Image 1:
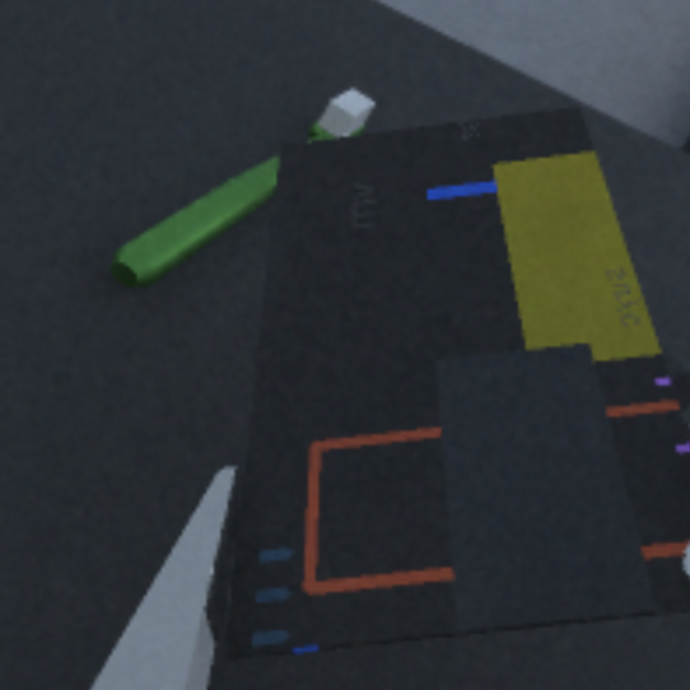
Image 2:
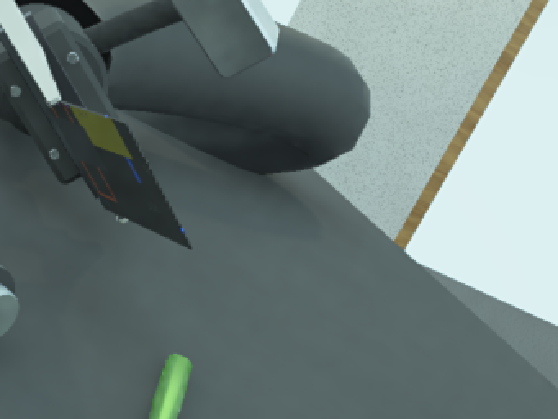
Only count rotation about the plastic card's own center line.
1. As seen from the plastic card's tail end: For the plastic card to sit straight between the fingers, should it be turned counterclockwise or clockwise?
Clockwise
